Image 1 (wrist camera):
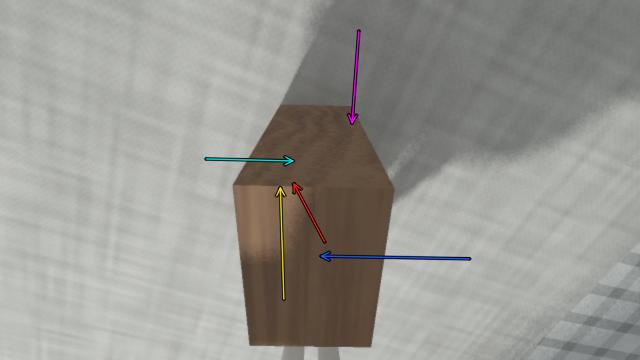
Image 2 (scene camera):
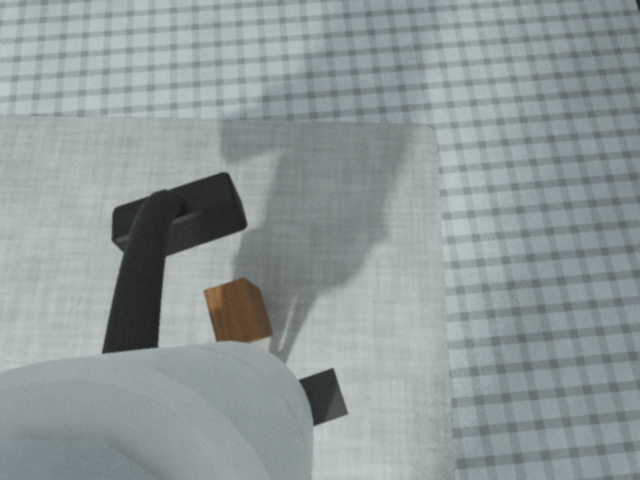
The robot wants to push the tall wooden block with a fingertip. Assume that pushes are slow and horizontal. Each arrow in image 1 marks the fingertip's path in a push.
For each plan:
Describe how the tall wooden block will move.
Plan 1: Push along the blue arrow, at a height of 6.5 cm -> It starts to tip over.
